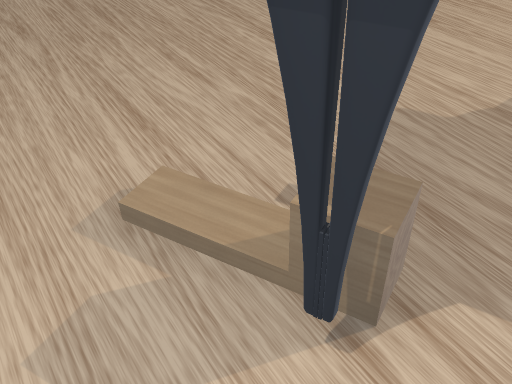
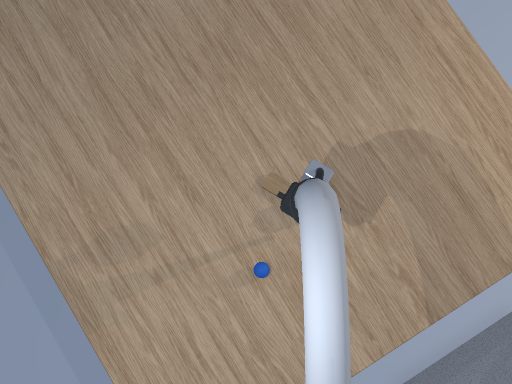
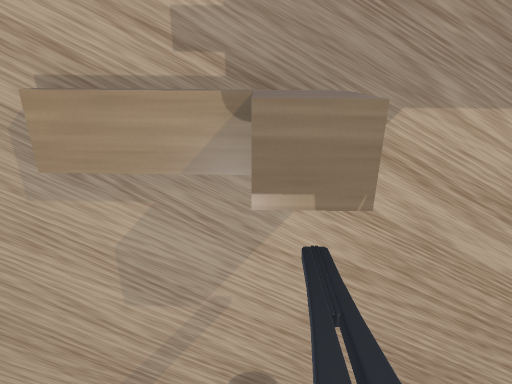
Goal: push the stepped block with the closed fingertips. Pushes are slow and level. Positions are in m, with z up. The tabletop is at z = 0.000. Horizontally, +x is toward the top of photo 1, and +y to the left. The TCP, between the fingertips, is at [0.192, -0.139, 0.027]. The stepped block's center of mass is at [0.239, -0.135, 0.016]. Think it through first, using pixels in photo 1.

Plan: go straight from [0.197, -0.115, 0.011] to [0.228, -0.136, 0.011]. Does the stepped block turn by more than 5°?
Center of mass: [298, 231]
Path: [244, 332] to [300, 260]
Looking along the push, its line passes 0.006 m right of the center of mass.
Pushing on the right turns it counterclockwise.
Answer: Yes
